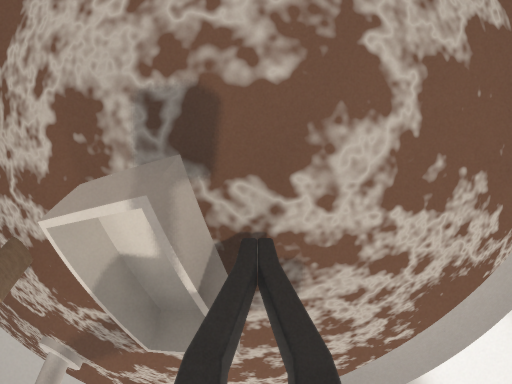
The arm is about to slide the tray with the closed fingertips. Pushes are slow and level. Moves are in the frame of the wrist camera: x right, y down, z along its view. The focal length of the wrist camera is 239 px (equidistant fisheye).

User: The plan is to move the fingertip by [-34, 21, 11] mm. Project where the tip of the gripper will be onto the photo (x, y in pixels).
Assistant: [197, 280]

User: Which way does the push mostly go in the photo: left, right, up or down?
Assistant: left

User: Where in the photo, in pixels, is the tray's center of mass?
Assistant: [157, 272]

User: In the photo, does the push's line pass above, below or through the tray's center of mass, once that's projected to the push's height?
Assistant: Below it

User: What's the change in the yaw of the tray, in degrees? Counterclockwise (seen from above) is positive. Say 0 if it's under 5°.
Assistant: -20
